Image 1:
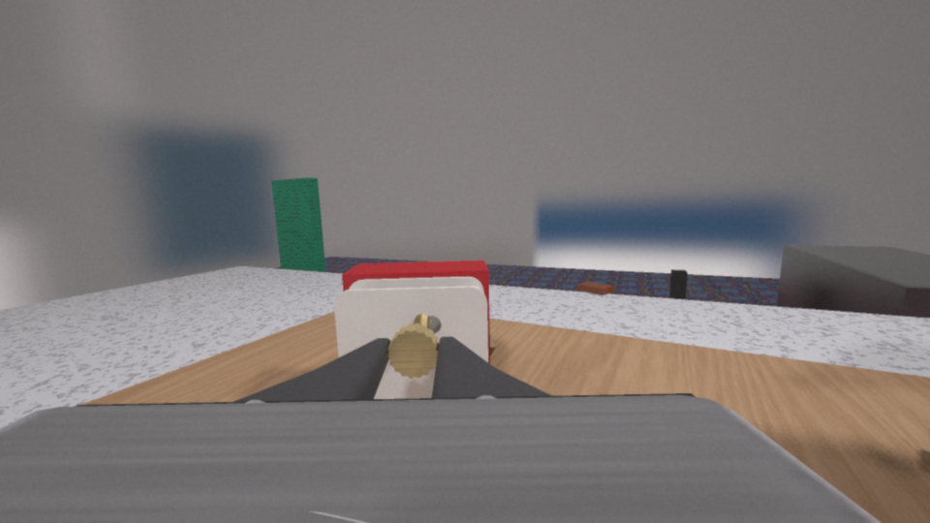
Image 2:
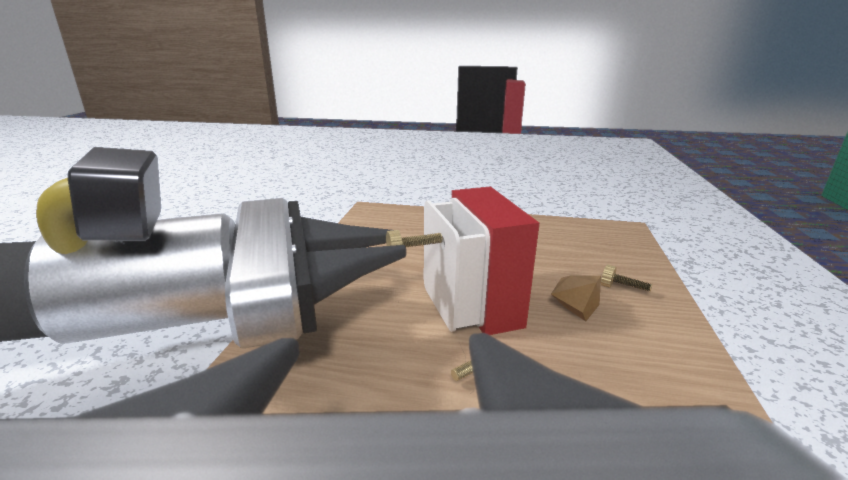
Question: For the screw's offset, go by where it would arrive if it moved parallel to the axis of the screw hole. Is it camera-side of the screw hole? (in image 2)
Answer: No.

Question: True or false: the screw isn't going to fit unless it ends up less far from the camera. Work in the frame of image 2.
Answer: True

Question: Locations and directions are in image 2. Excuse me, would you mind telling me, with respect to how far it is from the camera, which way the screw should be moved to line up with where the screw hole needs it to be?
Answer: Nearer the camera

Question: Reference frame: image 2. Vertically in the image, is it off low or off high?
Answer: High

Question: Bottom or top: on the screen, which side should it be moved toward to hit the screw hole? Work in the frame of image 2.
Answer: bottom

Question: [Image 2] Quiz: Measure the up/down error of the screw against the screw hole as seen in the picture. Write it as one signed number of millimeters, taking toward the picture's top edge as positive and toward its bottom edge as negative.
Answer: +3 mm
